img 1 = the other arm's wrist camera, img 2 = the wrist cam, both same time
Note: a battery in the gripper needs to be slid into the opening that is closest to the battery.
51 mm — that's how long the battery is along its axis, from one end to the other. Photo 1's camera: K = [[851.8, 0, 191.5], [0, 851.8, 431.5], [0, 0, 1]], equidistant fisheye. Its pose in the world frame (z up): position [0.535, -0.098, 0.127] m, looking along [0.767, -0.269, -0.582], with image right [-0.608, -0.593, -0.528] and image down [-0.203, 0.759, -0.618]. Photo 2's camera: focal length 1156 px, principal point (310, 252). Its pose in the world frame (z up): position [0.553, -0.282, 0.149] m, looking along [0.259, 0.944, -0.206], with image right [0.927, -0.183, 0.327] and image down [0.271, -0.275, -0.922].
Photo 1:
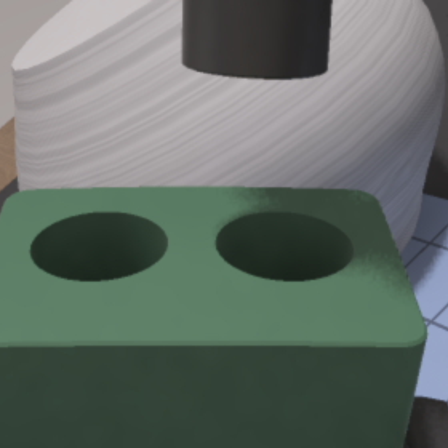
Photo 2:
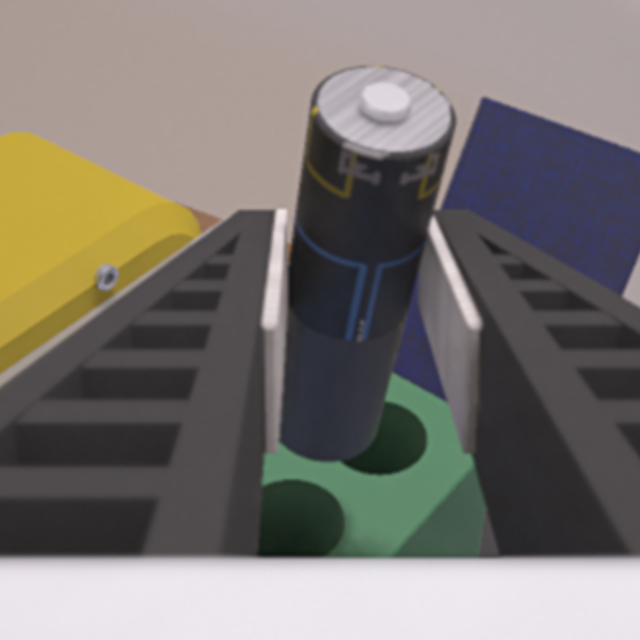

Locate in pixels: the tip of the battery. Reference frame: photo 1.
(254, 68)

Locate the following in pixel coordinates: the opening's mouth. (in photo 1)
(284, 244)

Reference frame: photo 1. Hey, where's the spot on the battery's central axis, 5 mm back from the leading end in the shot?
(256, 18)

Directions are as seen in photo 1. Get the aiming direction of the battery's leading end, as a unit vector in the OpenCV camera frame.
[-0.02, 0.83, 0.55]

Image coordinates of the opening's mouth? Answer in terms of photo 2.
(290, 521)

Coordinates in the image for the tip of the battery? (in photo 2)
(322, 417)

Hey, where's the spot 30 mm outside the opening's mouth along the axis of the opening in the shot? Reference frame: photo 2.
(288, 362)

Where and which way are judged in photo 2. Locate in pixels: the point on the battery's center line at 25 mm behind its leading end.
(349, 283)

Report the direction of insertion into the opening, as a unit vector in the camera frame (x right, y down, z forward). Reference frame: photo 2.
[0.00, 0.78, 0.62]

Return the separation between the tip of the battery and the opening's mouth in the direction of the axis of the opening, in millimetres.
18.9

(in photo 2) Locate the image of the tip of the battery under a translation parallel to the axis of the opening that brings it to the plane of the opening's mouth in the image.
(321, 512)

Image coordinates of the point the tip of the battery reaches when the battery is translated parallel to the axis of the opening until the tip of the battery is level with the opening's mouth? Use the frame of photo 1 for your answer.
(248, 232)

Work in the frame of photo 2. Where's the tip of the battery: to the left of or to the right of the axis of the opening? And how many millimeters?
4.2 mm right

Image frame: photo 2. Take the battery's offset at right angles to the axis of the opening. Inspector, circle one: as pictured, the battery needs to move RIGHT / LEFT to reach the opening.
Left

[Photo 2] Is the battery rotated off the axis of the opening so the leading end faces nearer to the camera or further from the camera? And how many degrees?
6.9 degrees further

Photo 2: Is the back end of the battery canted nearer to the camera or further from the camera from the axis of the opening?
Nearer

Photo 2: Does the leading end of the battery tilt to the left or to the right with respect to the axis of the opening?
Left

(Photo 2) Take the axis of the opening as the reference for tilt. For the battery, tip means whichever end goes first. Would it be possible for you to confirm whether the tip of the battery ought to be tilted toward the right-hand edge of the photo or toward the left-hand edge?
It ought to be tilted toward the right-hand edge.

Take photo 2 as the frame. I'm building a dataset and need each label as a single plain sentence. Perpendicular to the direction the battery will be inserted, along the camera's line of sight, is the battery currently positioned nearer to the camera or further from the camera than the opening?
It is positioned further from the camera.
